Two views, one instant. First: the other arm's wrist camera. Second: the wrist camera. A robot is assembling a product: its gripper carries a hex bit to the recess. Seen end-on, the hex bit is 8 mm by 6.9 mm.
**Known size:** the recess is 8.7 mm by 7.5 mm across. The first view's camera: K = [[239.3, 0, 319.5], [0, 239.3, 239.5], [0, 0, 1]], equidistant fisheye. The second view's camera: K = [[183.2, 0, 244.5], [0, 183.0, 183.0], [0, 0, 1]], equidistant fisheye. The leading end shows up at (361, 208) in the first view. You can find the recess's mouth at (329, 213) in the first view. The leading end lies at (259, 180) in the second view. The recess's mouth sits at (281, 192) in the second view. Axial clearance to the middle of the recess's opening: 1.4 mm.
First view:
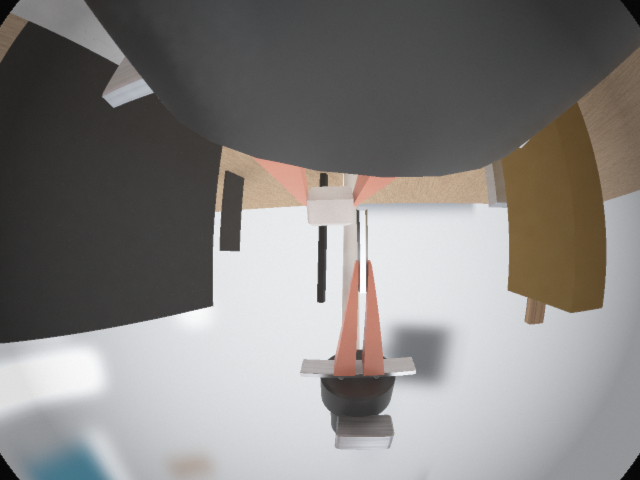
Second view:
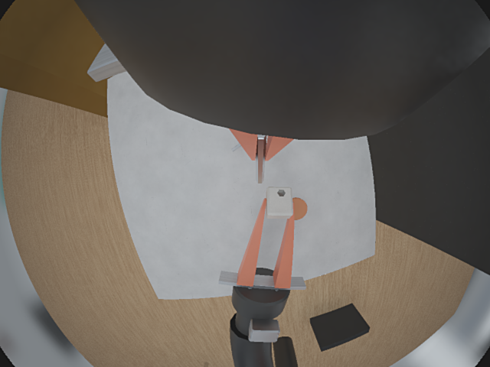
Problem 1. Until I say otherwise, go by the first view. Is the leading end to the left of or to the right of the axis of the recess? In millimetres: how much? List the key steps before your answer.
Leading end at (361, 208), recess at (329, 213)
Gap along the axis ≈ 1.4 mm
Pushed straight in, it lands at (361, 206)
Its miss has a component of 32.2 px to the right
Scale that way ≈ 1.48 px/mm
Offset = 32.2 / 1.48 = 21.8 mm
Answer: right, 21.8 mm

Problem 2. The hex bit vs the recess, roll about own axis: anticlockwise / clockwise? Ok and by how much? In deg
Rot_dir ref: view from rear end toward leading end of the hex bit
Unclear from this view: probably between 18 deg clockwise and 14 deg anticlockwise. I'd look again from closer, or from another side.

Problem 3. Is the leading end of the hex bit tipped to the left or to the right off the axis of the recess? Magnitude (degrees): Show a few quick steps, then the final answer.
Leading end at (361, 208)
50 mm back along its center line: (362, 268)
If it were straight, that would be at (360, 268)
The difference has a component of 2.4 px to the right
At about 1.25 px/mm, that's 2.4 / 1.25 = 1.9 mm
Its rear end leans asin(1.9 / 50) = 2° that way, so its leading end points to the left
Answer: left, 2 deg

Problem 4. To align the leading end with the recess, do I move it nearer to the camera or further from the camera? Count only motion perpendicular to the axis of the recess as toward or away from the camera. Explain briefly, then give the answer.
The first view: leading end at (361, 208), recess at (329, 213)
The second view: leading end at (259, 180), recess at (281, 192)
Let g be the gap along the axis, d the offset away from the first view's camera, and s the offset to the right in the first view
s ≈ 21.8 mm
In the first view it looks -2.5 mm out along the axis: 0.94 g - 0.34 d + 0.03 s = -2.5
In the second view it looks 2.5 mm out along the axis: 0.39 g + 0.83 d - 0.4 s = 2.5
Solving: g = 1.3 mm, d = 12.9 mm
Answer: nearer

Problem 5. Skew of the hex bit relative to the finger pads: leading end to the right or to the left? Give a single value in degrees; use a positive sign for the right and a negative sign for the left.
-2

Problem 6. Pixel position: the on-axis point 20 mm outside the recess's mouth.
(330, 240)

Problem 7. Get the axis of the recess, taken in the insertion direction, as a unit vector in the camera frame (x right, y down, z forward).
[-0.06, -0.89, -0.44]

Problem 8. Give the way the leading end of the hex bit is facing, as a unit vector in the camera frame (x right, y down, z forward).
[-0.09, -0.89, -0.44]

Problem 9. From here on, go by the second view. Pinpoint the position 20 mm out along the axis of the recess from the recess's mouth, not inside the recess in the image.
(284, 184)

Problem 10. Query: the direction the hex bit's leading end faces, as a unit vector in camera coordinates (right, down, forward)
[0.06, 0.41, 0.91]

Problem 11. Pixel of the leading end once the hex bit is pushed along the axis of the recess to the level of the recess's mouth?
(259, 181)

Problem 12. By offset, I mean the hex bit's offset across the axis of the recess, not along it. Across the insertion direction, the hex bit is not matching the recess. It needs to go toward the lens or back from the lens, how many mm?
Toward the lens, 6.2 mm.

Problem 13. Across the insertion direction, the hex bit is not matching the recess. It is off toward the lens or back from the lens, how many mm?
Back from the lens, 6.2 mm.
